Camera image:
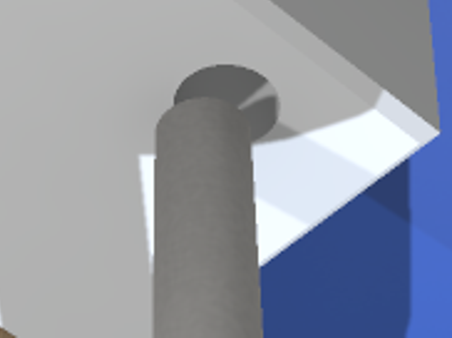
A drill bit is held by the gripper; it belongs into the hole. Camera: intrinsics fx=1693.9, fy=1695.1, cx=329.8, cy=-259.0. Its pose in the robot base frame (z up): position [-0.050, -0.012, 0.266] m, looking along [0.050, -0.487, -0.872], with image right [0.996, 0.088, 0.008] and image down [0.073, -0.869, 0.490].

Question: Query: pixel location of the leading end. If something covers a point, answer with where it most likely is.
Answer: (202, 127)
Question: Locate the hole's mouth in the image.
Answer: (226, 106)
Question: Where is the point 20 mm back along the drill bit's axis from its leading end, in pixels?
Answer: (206, 296)
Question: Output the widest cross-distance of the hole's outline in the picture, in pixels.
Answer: 107 px
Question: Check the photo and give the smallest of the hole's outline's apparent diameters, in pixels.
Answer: 81 px
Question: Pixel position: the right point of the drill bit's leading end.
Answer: (240, 128)
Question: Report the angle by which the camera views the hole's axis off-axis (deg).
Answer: 42°
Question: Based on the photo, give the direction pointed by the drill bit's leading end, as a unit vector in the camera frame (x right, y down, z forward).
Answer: [-0.08, -0.49, 0.87]
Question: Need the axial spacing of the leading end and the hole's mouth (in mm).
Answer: 0.4 mm
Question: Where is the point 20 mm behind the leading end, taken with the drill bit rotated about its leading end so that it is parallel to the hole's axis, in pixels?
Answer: (188, 296)
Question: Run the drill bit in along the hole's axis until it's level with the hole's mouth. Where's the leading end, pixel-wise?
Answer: (203, 124)
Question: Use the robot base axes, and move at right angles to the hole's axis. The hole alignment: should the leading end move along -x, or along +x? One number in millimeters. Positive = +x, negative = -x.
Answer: 2.0
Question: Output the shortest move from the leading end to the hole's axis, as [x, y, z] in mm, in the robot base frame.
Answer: [2.0, 2.4, 0.0]
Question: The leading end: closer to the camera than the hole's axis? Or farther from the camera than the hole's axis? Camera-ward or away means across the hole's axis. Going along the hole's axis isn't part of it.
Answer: Farther
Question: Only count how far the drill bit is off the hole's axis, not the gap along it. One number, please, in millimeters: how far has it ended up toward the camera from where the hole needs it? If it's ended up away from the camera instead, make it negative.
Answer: -2.4 mm
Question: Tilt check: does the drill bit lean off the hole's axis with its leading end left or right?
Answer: Left
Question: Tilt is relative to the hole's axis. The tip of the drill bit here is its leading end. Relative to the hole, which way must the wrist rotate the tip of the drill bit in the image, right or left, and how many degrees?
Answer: Right, 4 degrees
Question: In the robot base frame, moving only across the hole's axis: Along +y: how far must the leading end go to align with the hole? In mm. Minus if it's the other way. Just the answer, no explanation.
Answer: 2.4
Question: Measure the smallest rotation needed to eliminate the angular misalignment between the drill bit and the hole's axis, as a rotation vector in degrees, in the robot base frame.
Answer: [0, -4, 0]
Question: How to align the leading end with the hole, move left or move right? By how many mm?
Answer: Right, 2.0 mm
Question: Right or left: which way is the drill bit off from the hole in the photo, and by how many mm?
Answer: Left, 2.0 mm
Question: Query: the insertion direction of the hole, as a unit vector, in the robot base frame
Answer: [0.00, 0.00, -1.00]
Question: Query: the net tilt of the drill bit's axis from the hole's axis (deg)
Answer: 4°
